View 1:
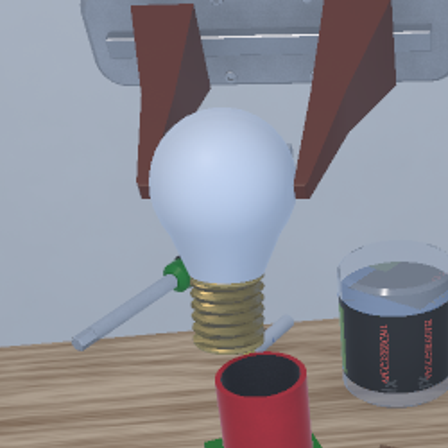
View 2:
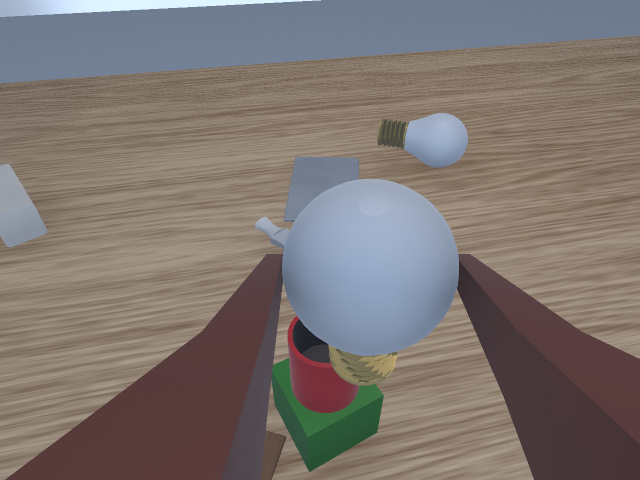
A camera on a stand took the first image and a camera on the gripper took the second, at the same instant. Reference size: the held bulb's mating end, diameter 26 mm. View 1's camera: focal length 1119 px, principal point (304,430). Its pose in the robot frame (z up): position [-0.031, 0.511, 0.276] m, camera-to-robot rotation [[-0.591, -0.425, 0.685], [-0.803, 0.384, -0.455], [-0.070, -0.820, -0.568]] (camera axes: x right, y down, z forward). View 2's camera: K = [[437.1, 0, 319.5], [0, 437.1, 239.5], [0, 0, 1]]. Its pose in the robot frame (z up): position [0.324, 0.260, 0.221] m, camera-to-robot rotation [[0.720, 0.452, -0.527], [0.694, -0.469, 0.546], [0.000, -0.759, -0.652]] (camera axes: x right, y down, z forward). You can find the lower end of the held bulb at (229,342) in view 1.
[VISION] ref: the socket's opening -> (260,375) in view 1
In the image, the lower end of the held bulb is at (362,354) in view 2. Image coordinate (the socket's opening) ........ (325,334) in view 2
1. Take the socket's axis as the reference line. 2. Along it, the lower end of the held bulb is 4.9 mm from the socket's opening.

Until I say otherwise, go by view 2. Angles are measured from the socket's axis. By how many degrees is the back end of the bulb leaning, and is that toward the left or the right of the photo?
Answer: 2°, toward the left.
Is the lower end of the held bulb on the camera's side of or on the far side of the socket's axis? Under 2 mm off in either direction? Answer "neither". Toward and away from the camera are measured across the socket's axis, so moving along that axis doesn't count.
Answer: camera's side
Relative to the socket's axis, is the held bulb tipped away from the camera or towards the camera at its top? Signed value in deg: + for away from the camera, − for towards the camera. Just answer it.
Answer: -9
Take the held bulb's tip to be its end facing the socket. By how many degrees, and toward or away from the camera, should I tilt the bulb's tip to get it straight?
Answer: 9 degrees, toward the camera.
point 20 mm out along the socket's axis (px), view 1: (255,324)
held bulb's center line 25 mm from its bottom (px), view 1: (226,274)
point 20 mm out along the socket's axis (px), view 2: (326,301)
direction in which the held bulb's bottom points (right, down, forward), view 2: [0.04, 0.65, 0.76]
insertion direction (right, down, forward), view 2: [0.00, 0.76, 0.65]
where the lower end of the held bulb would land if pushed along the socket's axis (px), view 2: (361,361)
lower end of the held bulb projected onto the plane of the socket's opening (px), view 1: (230,354)
